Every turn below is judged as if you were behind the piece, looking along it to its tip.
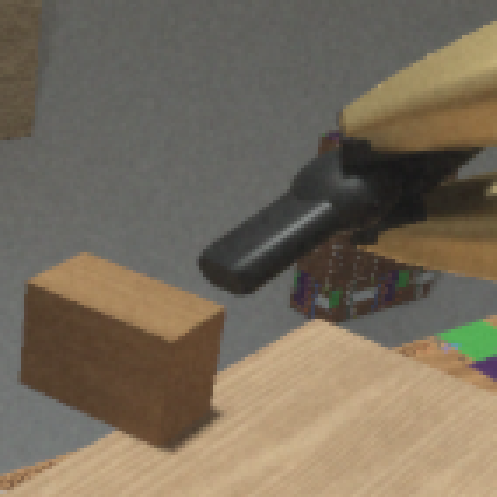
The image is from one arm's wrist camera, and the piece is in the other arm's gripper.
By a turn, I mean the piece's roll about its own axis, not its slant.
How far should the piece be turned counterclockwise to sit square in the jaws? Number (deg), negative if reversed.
+13
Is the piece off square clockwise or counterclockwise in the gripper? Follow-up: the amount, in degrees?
13 degrees clockwise
